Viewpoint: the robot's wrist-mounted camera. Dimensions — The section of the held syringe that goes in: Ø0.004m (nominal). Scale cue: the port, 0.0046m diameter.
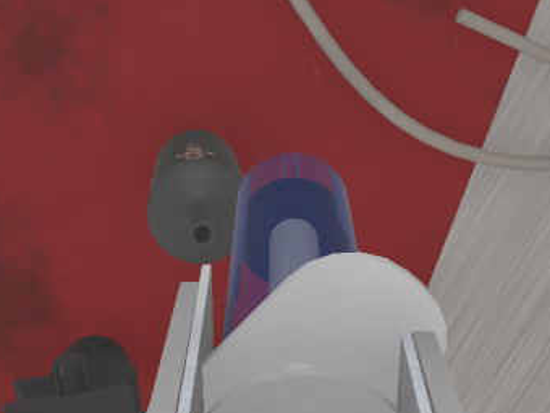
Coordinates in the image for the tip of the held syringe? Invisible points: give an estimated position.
[290, 158]
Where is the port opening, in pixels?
[202, 234]
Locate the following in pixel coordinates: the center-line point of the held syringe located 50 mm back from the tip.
[294, 265]
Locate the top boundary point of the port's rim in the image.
[202, 225]
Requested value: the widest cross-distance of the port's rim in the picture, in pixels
18 px
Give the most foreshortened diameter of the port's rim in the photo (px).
17 px
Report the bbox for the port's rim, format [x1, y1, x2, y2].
[193, 225, 211, 242]
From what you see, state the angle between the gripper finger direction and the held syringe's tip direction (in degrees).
0°
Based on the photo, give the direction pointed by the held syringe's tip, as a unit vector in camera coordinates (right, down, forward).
[0.00, -0.36, 0.93]
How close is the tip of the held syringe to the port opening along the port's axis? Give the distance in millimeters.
Hard to tell when looking along the axis: about 12 to 35 mm. A side view would help.
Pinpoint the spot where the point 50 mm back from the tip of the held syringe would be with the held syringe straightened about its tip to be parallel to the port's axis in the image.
[327, 202]
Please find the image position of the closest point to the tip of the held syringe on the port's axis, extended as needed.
[205, 263]
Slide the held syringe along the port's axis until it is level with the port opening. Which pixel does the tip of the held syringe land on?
[276, 142]
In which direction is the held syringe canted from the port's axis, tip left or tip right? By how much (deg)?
right, 6°
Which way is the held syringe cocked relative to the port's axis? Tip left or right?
right
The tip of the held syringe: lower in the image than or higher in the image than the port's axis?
higher
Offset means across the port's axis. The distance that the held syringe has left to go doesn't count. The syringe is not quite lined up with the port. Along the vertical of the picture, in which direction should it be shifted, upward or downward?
Downward
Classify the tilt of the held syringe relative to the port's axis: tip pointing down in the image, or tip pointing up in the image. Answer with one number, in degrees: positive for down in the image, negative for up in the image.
-13
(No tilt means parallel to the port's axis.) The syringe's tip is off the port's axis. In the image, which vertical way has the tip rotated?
Up
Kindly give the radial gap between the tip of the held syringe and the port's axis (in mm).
30.9 mm
